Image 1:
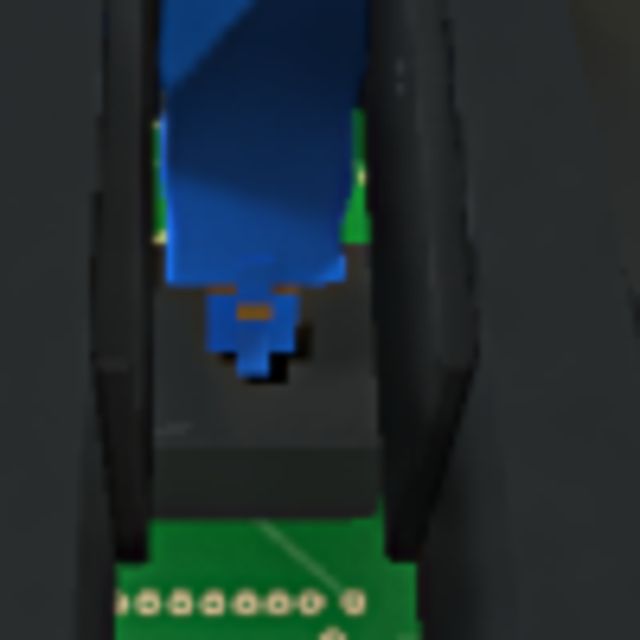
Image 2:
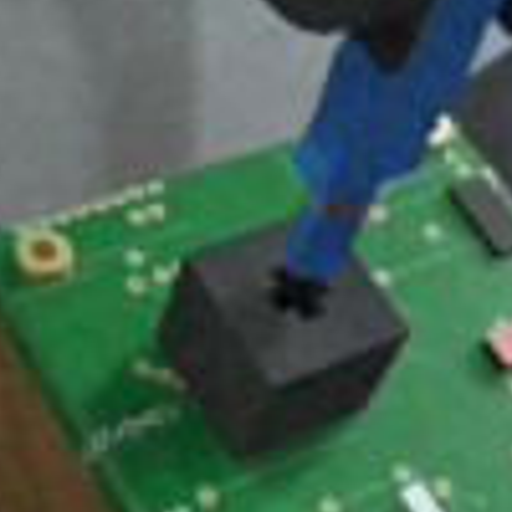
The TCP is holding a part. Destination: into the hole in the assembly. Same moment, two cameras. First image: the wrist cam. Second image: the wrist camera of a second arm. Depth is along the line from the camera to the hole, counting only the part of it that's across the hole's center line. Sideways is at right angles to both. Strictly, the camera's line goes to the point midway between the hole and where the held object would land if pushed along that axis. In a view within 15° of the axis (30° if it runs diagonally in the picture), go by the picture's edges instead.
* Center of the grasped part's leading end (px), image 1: (250, 339)
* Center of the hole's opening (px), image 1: (266, 343)
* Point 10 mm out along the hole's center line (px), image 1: (270, 273)
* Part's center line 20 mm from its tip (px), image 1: (256, 183)
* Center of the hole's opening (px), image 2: (298, 292)
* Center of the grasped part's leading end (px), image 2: (310, 257)
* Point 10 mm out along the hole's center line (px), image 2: (330, 223)
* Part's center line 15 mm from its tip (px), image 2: (363, 146)
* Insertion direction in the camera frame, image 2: [-0.24, 0.50, 0.83]
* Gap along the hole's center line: 3.1 mm
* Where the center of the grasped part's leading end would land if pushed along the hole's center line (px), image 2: (301, 278)
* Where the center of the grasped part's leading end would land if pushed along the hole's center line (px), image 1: (249, 359)

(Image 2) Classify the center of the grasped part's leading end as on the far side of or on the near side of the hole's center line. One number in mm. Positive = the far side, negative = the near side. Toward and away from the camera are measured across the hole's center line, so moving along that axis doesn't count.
1.6

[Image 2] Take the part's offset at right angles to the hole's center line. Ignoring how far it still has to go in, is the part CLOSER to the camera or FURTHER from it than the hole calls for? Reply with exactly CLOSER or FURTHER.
FURTHER

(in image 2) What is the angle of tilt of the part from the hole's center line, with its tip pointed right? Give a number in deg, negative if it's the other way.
-0.1
